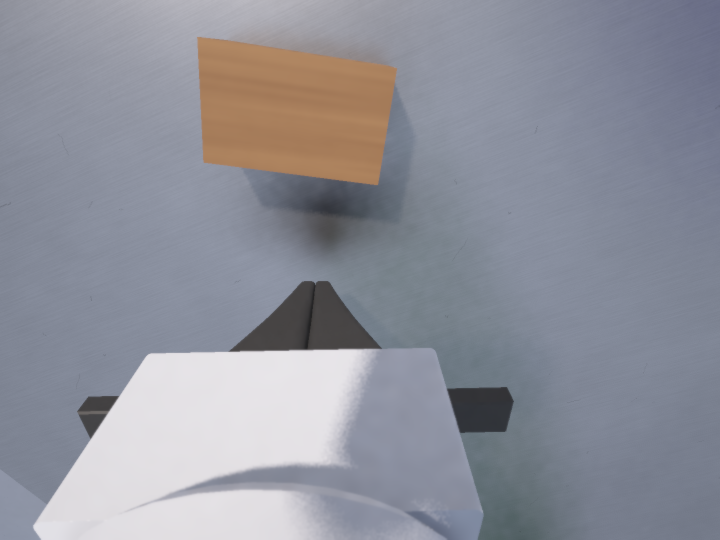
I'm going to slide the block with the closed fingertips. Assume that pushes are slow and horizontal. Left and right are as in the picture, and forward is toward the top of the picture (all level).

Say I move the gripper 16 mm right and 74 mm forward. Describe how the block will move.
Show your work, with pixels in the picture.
The push goes from [316, 295] to [354, 93].
In the picture, it goes mostly up.
The center of mass is at [300, 111].
The push's line passes right of the center of mass.
Pushing up, right of the center of mass, turns it counterclockwise.
Answer: It slides, and turns counterclockwise by about 45° (seen from above).

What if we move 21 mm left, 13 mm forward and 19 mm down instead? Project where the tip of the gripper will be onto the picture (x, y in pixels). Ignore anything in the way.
[268, 246]

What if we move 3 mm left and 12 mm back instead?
[310, 320]

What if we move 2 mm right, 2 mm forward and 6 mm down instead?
[322, 284]
